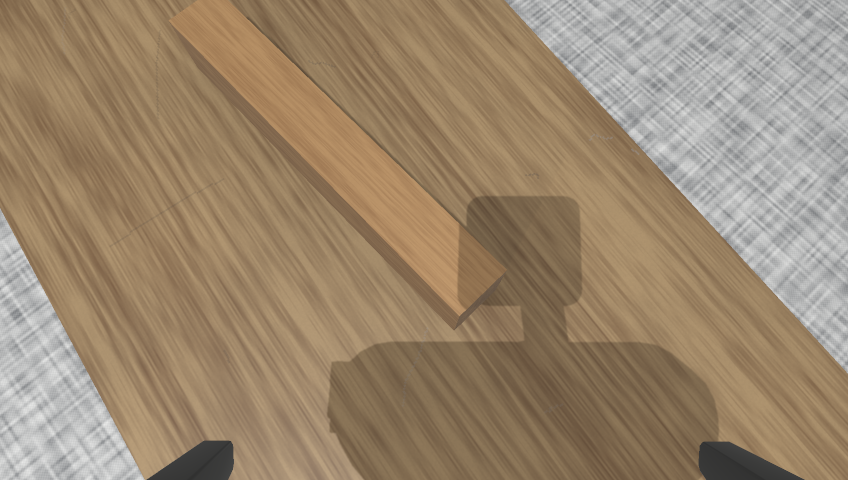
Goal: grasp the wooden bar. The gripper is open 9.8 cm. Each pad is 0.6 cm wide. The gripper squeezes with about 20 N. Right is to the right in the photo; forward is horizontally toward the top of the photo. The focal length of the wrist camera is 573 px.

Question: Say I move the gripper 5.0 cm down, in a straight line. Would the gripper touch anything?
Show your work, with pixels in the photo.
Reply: Path of the gripper's tip: [466, 454] to [453, 445]
Height above the table: 9.1 cm to 4.1 cm
Nothing is in the way.
Answer: No

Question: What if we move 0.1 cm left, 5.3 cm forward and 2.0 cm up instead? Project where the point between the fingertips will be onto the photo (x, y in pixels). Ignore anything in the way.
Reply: [465, 185]

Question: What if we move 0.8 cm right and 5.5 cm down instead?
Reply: [479, 445]

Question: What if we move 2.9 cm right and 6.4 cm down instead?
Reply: [541, 444]

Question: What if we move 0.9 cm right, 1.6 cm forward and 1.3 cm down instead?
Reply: [499, 382]
